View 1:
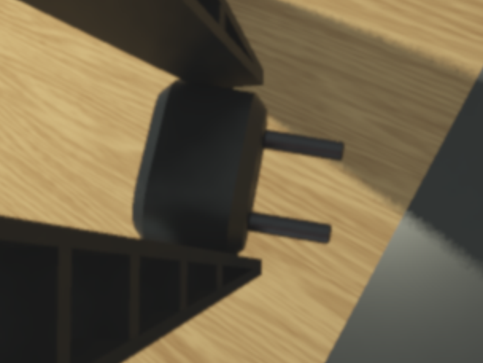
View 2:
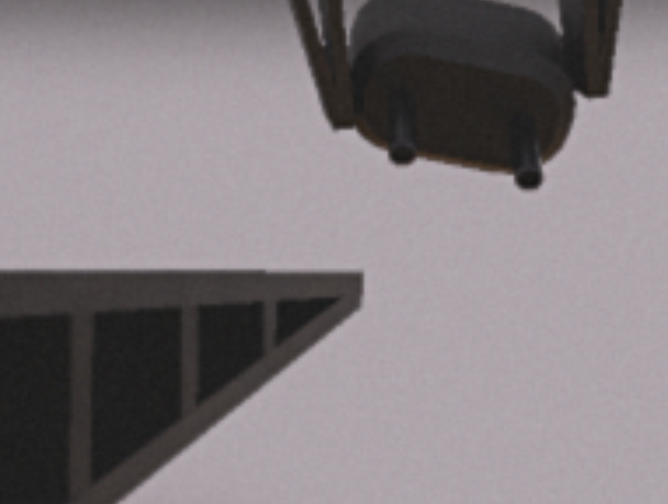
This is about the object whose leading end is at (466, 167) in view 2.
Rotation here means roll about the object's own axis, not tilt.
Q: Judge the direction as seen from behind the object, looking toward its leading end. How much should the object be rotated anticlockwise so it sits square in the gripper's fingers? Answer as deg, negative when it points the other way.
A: -16.0

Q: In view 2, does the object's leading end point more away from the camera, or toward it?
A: toward
